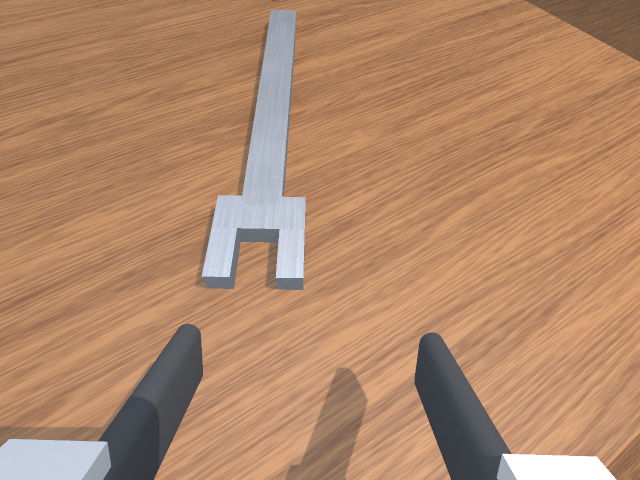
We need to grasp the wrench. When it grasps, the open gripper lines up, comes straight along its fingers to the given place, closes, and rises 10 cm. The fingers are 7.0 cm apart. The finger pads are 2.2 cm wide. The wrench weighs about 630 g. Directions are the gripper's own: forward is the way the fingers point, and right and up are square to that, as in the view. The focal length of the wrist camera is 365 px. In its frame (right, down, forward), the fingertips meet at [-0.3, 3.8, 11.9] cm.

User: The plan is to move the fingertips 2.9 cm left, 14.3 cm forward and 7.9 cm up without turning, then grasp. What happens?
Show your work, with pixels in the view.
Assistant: Open fingertips: [219, 114] and [328, 118]
Their height above the table: 1.4 cm
Way in: clear.
The fingers overlap it by 1.1 cm from their tips.
Width at the pads: 2.1 cm
Once gripped, the pads press on it head-on.
Weight: about 630 g
Center of mass: [272, 123]
The pads can hold that.
Answer: It's held firmly, and lifts cleanly.
